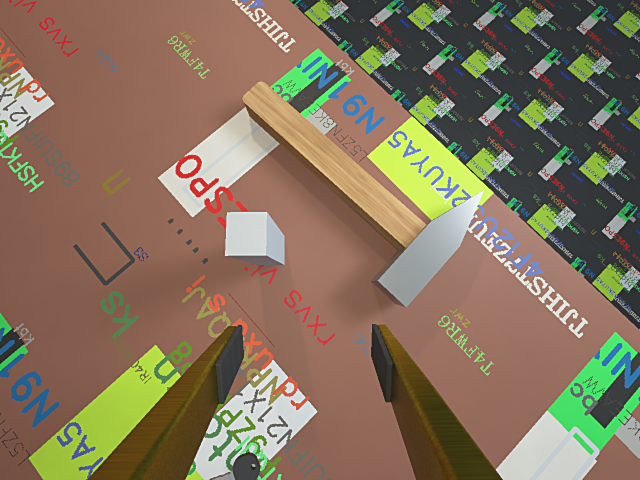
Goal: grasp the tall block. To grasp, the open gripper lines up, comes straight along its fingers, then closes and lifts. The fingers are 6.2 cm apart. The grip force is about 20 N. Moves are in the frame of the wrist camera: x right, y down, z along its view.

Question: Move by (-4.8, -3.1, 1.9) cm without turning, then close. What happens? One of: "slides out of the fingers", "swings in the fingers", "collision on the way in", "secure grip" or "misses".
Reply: misses

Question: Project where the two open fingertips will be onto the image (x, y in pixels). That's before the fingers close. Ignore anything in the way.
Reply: (167, 272) and (279, 272)

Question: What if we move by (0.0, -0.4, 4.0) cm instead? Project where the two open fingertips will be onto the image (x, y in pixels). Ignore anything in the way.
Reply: (261, 311) and (359, 310)

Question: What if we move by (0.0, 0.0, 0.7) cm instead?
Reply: (247, 335) and (368, 334)
